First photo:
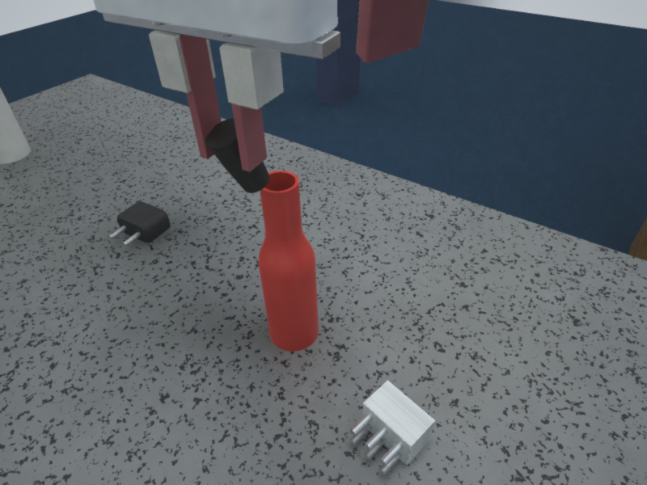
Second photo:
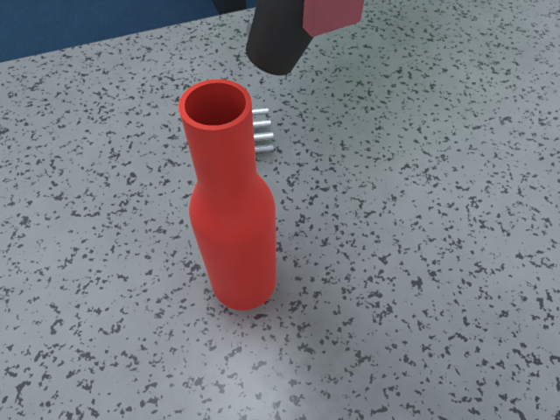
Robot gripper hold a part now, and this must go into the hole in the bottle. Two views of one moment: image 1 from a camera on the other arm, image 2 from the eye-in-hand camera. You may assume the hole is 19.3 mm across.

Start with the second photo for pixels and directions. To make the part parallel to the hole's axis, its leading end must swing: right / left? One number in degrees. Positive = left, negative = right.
-21.0
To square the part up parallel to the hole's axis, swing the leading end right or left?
Right
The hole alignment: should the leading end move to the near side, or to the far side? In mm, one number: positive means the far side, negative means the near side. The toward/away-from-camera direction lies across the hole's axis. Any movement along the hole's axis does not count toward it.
-6.5
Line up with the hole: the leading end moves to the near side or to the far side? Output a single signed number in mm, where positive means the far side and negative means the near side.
-6.5
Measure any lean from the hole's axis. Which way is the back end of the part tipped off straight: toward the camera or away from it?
The back end is tipped toward the camera.
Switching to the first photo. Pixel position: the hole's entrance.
[278, 181]
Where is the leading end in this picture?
[256, 181]
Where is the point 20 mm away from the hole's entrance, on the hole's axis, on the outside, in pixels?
[275, 150]
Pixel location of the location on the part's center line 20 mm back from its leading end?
[238, 154]
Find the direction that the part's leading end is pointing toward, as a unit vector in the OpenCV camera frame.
[0.32, 0.57, 0.76]
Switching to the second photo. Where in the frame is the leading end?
[270, 56]
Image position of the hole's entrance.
[215, 103]
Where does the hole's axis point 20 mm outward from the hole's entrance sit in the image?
[206, 48]
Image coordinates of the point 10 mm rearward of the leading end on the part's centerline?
[282, 29]
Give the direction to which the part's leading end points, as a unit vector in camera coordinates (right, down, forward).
[-0.37, 0.50, 0.79]
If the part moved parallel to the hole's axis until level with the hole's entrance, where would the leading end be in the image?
[270, 85]
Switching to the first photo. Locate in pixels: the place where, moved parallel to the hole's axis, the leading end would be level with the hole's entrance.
[258, 198]
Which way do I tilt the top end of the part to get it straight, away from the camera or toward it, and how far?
Away from the camera, 8.8 degrees
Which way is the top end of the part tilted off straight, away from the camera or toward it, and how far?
Toward the camera, 8.8 degrees
